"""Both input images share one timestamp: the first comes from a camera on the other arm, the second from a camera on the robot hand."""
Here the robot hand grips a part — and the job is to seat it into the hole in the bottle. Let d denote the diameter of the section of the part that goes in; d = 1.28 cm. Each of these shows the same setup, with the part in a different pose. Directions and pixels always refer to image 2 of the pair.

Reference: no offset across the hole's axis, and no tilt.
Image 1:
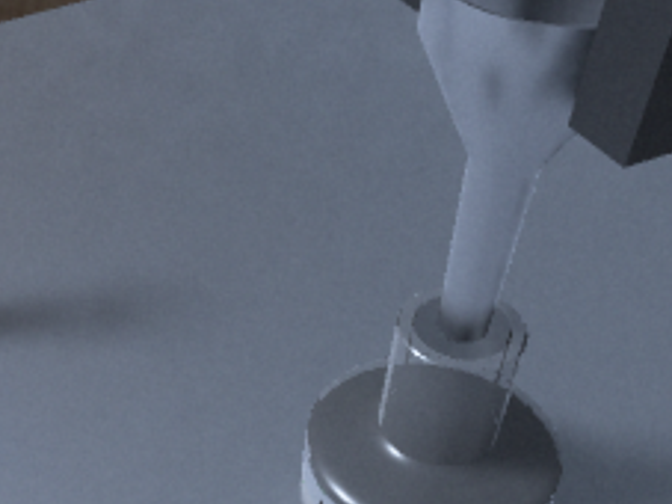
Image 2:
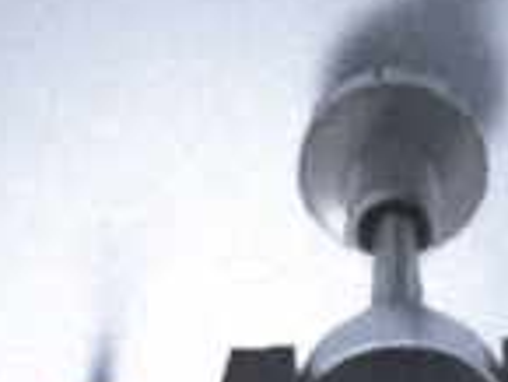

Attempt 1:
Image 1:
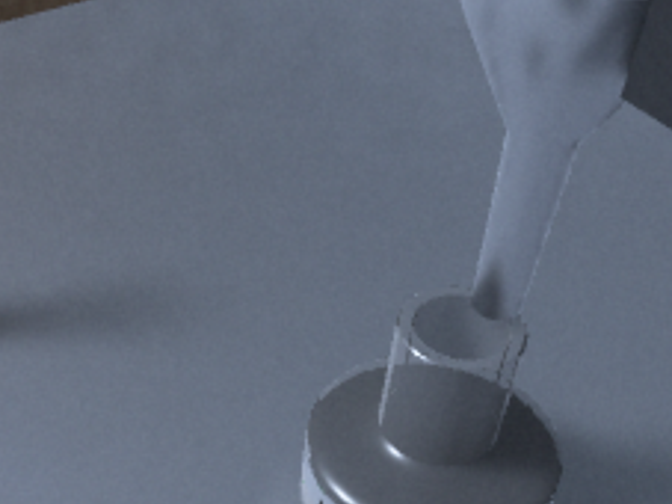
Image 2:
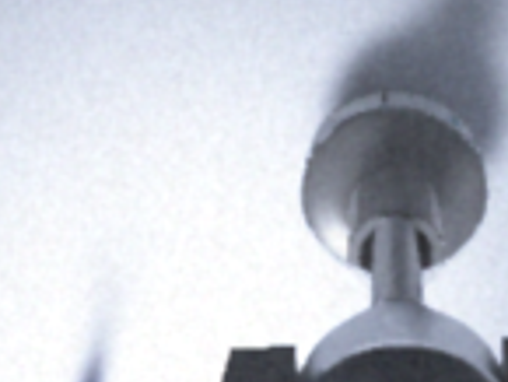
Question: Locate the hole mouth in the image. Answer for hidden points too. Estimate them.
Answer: [395, 256]

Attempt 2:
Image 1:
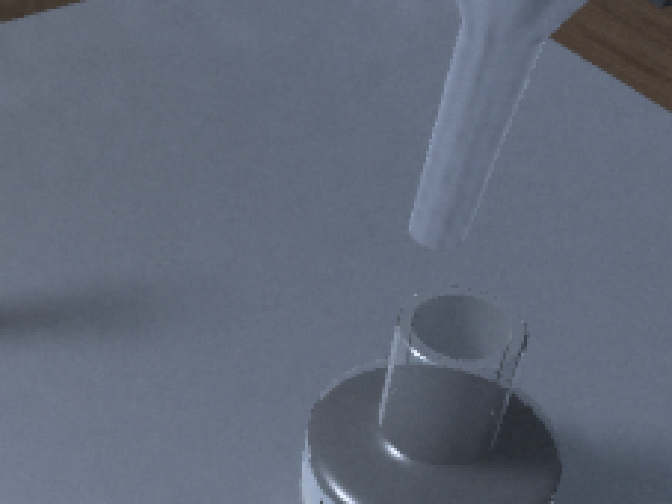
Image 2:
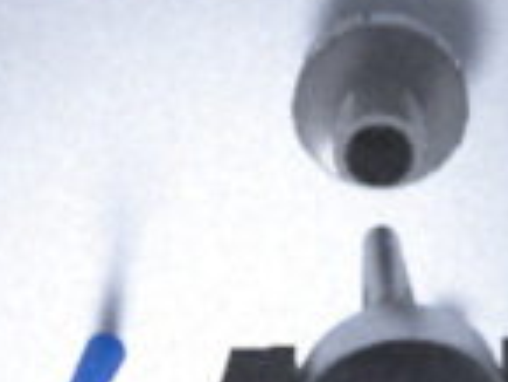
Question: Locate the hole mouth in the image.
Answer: [379, 156]
